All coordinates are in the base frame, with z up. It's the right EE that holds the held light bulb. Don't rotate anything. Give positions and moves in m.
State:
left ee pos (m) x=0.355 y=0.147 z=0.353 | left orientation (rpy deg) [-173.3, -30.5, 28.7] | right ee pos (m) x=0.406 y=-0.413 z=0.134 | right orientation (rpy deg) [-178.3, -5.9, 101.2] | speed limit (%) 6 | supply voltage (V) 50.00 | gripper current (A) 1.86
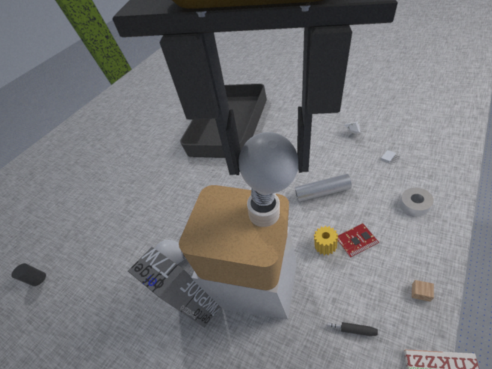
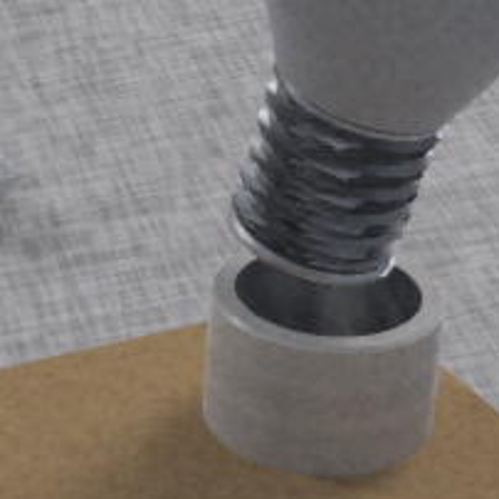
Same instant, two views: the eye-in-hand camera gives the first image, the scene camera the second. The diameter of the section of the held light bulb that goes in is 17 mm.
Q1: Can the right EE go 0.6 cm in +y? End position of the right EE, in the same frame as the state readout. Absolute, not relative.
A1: x=0.406 y=-0.407 z=0.134
